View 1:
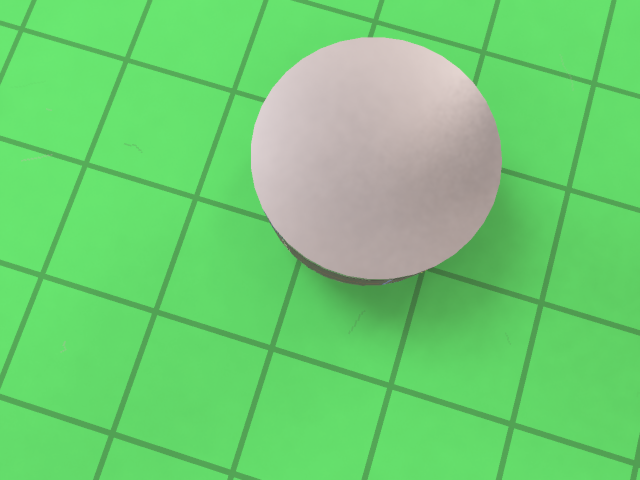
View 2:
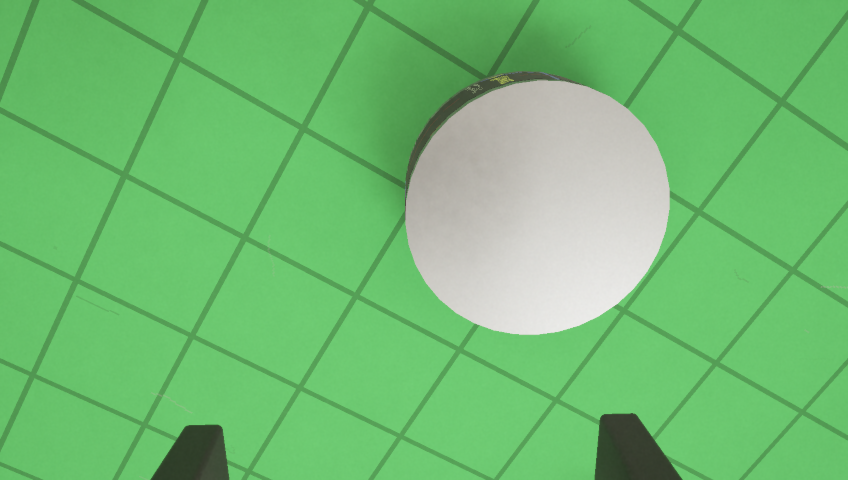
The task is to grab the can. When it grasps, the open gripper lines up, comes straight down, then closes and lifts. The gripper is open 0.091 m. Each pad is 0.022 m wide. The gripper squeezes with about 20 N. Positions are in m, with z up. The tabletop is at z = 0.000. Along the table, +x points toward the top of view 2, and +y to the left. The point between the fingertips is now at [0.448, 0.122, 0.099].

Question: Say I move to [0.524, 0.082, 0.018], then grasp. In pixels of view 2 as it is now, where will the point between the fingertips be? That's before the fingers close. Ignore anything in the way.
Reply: [529, 100]

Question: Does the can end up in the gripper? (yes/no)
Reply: no
